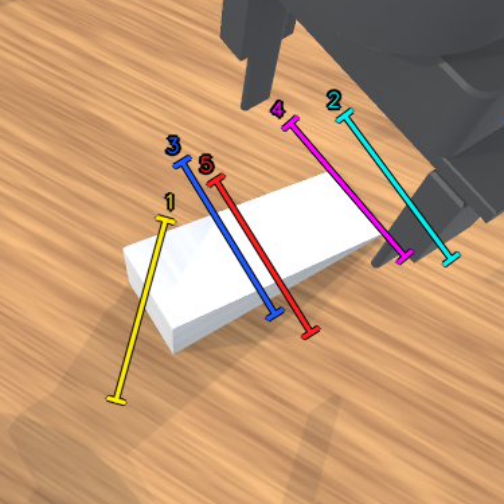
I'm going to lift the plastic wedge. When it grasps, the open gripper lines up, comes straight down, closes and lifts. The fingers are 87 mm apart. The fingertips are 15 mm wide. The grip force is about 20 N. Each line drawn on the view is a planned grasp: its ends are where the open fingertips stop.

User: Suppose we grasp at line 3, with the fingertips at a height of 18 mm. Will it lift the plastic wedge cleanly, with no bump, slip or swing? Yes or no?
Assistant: Yes
